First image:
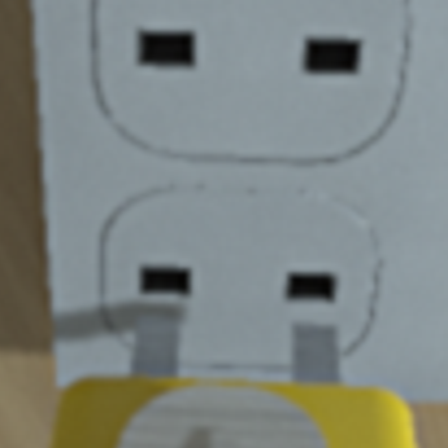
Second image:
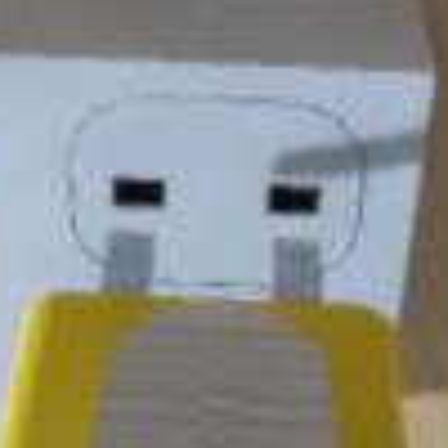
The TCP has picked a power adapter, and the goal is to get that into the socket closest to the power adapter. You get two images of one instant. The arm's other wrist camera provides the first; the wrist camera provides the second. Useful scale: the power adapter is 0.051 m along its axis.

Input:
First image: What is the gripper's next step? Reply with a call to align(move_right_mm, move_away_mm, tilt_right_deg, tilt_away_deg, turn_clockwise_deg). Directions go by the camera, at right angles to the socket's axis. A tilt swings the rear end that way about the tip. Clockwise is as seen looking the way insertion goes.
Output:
align(0.0, 0.0, 0, 0, 0)
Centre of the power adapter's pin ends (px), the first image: (236, 329)
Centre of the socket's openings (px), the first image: (238, 283)
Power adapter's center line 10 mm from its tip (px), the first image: (235, 376)
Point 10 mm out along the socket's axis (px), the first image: (236, 326)
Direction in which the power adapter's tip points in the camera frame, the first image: [0.03, -0.56, 0.83]
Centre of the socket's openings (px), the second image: (216, 196)
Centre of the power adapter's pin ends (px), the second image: (214, 244)
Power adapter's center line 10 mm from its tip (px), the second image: (211, 293)
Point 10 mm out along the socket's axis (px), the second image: (214, 241)
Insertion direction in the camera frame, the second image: [0.03, -0.56, 0.83]
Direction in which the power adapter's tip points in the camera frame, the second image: [0.03, -0.56, 0.83]
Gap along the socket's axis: 10.7 mm
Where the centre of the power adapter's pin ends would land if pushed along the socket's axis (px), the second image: (216, 196)
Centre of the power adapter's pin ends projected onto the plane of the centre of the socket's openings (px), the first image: (238, 283)
